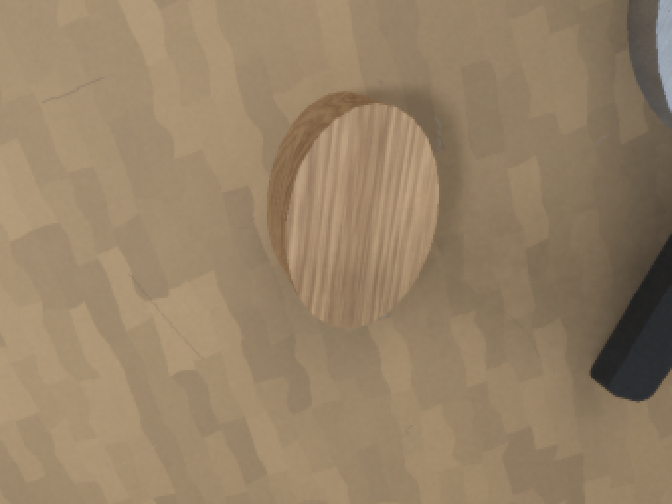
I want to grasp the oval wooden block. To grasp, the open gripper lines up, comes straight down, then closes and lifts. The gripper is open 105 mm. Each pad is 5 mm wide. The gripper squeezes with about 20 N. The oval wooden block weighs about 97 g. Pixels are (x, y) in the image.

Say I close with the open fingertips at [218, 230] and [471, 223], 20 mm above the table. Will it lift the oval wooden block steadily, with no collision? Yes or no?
Yes
